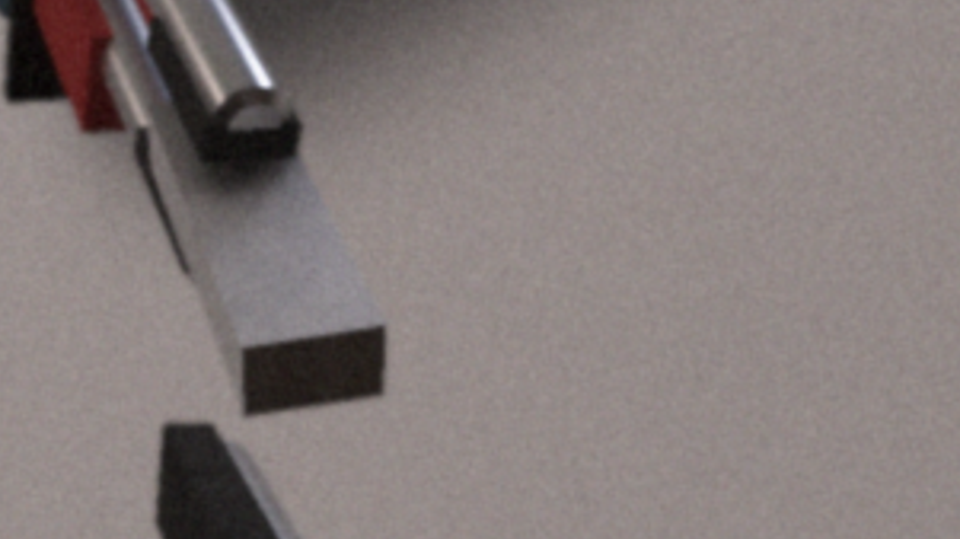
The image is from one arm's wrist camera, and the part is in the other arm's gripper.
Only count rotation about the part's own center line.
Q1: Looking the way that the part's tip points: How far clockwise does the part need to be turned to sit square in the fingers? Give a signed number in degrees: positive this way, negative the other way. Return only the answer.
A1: -9.5
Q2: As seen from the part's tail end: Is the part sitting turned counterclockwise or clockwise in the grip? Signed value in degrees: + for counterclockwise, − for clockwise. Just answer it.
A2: -9.5
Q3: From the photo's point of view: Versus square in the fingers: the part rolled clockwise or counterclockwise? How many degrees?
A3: 9.5° counterclockwise
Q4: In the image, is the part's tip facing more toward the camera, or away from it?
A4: Toward
